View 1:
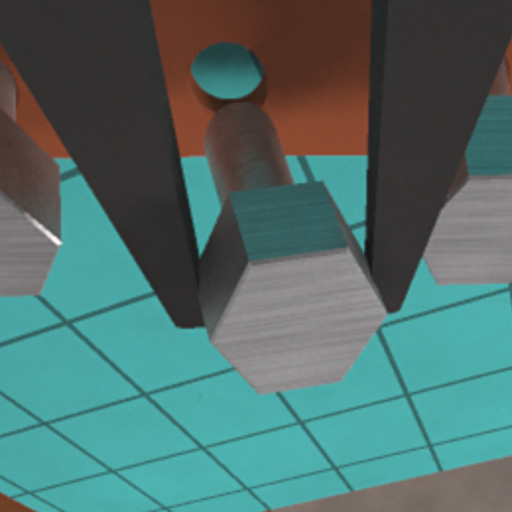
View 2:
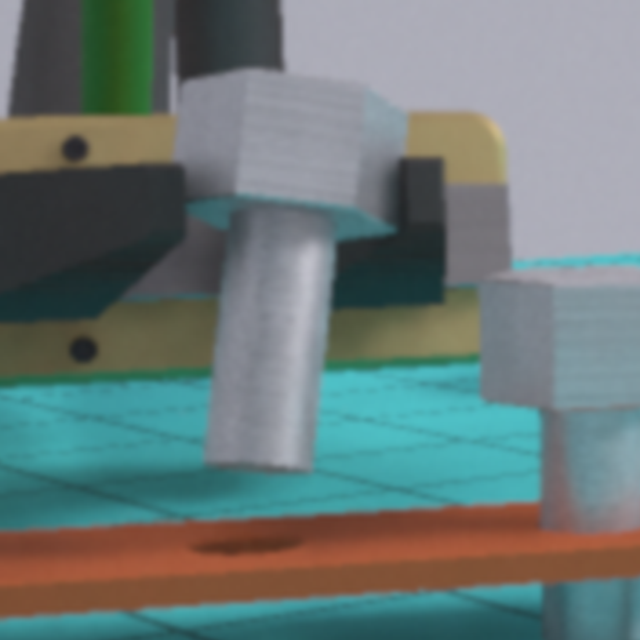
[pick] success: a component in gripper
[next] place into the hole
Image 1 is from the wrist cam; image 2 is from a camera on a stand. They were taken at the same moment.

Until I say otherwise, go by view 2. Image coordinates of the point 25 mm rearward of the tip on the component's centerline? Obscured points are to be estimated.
[276, 289]
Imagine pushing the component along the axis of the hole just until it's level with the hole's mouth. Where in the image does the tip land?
[259, 547]
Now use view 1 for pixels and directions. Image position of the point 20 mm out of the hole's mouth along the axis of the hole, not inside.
[234, 169]
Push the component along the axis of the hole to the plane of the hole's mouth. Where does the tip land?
[237, 97]
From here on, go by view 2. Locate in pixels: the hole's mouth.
[245, 544]
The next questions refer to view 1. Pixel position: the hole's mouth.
[228, 83]
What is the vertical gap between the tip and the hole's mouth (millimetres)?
11
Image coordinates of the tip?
[240, 143]
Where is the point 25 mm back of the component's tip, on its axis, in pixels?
[267, 225]
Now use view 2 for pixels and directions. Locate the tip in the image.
[257, 468]
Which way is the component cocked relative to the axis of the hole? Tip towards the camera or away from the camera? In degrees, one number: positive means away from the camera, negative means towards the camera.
-14
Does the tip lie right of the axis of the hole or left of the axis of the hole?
right
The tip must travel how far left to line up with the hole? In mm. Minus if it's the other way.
2
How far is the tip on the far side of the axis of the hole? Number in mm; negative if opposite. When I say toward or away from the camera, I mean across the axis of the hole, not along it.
-3
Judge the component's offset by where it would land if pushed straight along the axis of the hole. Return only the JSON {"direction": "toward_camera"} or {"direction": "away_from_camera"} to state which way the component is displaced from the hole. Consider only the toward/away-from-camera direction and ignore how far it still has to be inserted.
{"direction": "toward_camera"}
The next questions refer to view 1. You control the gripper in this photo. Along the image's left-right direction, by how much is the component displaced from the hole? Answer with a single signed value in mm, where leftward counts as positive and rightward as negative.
-2 mm
